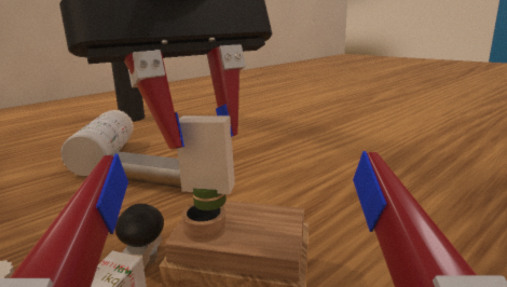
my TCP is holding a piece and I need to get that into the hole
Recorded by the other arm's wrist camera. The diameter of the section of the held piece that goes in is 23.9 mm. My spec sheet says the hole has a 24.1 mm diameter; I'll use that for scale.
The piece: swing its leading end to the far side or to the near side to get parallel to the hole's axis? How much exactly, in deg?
1.2 degrees to the far side

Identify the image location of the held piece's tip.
[210, 202]

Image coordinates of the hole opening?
[203, 211]

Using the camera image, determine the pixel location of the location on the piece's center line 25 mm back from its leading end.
[207, 170]

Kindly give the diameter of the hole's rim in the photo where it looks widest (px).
33

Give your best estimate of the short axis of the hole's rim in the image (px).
18

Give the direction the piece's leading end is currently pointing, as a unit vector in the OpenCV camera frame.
[0.07, 0.96, 0.27]

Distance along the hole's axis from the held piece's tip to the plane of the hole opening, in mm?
7.0 mm

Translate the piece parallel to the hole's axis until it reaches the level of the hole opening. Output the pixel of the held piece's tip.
[210, 210]
